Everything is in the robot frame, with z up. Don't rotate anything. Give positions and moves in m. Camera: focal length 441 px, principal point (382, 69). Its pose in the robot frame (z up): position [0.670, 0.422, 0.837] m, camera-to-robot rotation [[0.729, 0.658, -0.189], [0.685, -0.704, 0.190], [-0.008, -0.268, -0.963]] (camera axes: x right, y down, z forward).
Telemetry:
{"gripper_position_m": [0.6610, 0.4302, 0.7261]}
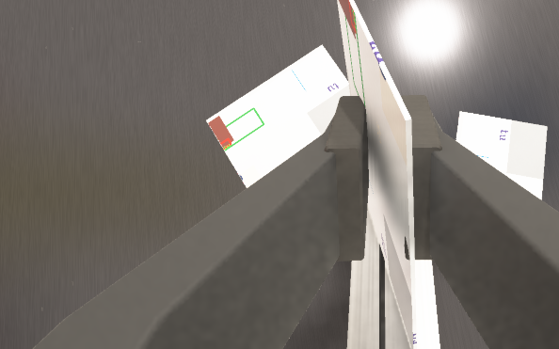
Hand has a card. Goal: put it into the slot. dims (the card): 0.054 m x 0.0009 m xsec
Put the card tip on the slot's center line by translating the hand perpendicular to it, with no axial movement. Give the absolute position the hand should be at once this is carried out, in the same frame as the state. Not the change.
[0.6613, 0.4281, 0.7274]
